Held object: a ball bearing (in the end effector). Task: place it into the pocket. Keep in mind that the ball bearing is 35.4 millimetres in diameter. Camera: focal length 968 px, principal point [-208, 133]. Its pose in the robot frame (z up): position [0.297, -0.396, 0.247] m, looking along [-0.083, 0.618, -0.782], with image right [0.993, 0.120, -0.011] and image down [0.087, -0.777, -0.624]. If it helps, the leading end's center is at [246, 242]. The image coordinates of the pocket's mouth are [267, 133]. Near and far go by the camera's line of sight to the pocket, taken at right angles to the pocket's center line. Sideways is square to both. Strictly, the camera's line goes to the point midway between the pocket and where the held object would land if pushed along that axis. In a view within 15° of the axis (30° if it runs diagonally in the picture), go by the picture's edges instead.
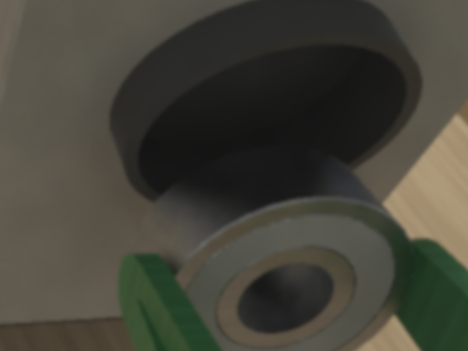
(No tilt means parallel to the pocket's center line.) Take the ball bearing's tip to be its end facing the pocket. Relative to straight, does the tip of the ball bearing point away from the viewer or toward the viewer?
away
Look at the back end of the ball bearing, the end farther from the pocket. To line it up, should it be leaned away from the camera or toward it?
Away
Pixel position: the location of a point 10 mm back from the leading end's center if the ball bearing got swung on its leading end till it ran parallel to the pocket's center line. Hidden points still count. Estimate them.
[271, 301]
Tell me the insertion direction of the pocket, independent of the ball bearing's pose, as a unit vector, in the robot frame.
[-0.18, 0.98, 0.00]
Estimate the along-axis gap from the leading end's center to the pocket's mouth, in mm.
7.1
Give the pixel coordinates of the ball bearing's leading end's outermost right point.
[363, 189]
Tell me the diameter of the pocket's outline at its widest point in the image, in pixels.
281
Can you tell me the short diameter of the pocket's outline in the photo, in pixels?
138
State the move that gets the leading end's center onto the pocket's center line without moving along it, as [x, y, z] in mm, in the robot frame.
[-0.7, -0.1, 17.5]
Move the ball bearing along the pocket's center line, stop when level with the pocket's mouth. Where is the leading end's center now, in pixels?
[230, 203]
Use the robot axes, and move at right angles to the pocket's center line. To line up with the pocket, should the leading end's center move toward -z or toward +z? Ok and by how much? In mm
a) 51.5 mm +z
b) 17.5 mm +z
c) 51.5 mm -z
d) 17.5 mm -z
b
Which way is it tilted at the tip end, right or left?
left
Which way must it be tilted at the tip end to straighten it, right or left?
right
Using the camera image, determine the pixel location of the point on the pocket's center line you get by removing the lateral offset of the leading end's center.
[287, 174]
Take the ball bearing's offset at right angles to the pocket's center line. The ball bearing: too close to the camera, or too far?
Too far
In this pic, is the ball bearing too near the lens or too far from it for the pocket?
Too far
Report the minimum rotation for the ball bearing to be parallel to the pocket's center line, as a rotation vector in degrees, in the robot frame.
[18, 3, 0]
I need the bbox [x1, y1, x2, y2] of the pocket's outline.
[138, 44, 406, 205]
